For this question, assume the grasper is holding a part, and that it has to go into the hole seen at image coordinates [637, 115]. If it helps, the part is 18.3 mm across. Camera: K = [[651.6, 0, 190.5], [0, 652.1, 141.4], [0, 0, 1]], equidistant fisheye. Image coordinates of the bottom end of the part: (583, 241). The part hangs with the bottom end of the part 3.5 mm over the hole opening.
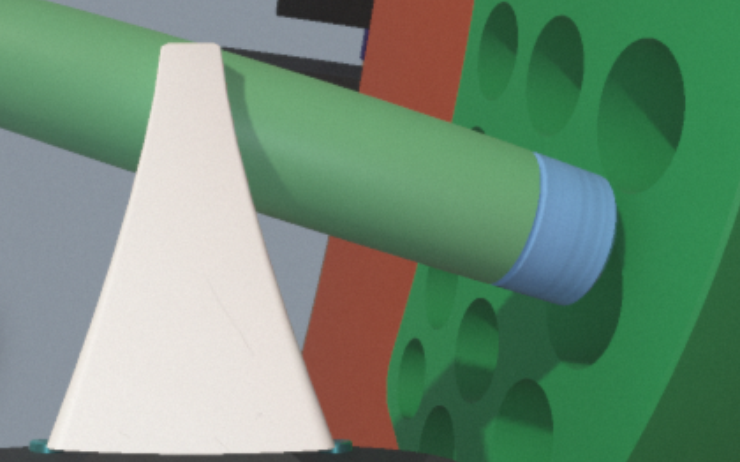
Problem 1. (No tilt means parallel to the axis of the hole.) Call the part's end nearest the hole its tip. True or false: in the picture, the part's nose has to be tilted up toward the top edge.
True
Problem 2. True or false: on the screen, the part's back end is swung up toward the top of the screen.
True
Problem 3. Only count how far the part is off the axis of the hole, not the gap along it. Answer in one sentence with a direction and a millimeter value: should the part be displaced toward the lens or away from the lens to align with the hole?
It should be displaced 4.0 mm toward the lens.
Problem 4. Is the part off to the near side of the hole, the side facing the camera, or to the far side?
far
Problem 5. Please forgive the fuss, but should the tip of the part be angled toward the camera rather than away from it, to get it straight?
No
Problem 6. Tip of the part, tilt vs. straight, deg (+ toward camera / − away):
4°
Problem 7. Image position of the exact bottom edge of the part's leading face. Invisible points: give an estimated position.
(564, 298)
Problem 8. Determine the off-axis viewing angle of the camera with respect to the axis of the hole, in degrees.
54°
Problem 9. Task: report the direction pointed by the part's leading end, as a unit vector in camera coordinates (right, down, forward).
[0.95, 0.30, -0.12]
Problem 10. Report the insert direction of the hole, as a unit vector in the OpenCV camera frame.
[0.99, 0.13, -0.04]
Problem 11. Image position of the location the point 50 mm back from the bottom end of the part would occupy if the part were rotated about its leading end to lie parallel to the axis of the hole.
(221, 199)
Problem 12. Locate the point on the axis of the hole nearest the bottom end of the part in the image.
(617, 111)
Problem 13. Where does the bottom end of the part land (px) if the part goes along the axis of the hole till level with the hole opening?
(603, 243)
